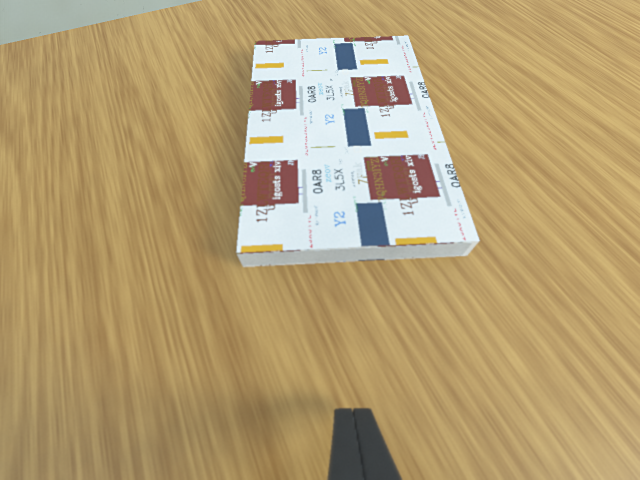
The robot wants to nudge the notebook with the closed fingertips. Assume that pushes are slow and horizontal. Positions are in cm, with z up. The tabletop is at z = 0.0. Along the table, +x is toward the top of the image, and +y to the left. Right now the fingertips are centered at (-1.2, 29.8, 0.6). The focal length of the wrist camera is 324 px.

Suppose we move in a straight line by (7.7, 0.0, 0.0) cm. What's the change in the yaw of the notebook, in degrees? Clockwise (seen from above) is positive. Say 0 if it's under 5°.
0

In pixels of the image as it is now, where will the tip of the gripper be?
(344, 195)

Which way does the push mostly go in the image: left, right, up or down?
up

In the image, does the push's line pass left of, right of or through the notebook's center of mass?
Through it
